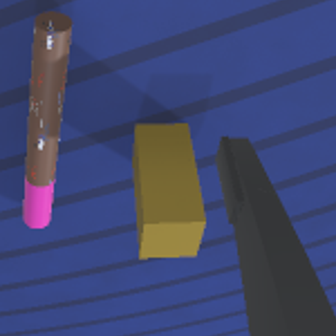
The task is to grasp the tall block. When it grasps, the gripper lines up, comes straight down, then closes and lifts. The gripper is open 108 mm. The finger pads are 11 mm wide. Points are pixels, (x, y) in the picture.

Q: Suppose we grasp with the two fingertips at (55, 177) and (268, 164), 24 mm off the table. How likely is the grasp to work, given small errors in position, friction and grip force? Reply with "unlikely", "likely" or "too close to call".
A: likely
